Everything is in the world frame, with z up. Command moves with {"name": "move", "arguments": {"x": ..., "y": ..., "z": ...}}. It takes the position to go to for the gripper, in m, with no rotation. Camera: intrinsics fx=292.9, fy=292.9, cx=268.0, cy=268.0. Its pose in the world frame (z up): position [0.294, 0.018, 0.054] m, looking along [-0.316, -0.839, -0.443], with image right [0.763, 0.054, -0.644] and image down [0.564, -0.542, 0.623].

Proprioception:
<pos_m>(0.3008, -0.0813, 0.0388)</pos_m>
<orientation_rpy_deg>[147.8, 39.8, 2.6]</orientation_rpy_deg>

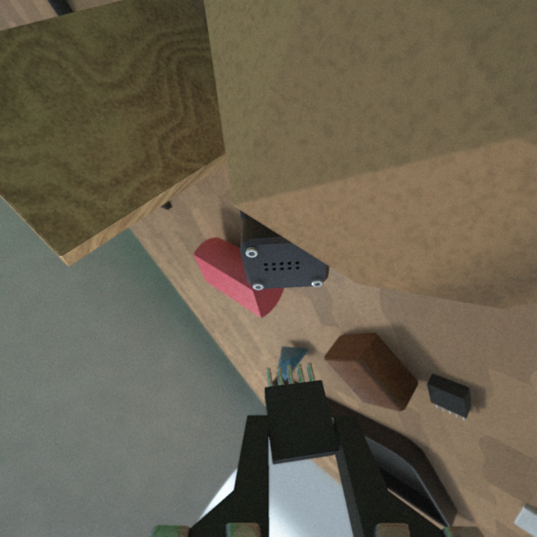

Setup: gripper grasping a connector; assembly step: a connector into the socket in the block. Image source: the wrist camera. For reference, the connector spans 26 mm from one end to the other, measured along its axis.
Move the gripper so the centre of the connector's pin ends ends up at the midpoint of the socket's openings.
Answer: {"name": "move", "arguments": {"x": 0.2706, "y": -0.0885, "z": 0.0039}}
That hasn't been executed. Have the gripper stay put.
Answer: {"name": "move", "arguments": {"x": 0.3008, "y": -0.0813, "z": 0.0388}}
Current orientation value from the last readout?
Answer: [147.8, 39.8, 2.6]
